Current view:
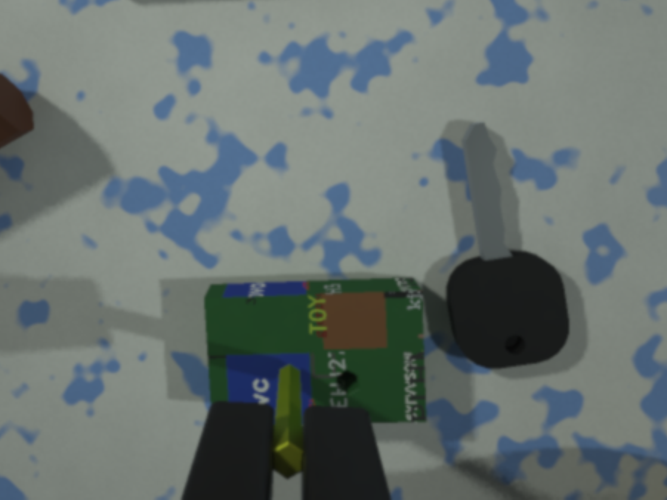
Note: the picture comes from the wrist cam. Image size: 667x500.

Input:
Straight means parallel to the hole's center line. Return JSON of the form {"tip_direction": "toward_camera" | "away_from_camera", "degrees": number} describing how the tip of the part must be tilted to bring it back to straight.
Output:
{"tip_direction": "toward_camera", "degrees": 12}
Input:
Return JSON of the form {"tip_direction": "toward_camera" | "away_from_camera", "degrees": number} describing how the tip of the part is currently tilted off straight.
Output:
{"tip_direction": "away_from_camera", "degrees": 12}
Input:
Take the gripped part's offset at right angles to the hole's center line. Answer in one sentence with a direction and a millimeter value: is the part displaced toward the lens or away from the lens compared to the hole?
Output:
It is displaced 3.0 mm toward the lens.
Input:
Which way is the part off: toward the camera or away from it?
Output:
Toward the camera, 3.0 mm.
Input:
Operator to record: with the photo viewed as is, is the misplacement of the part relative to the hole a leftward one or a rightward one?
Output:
Leftward
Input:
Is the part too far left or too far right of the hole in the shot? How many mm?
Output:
Left, 11.0 mm
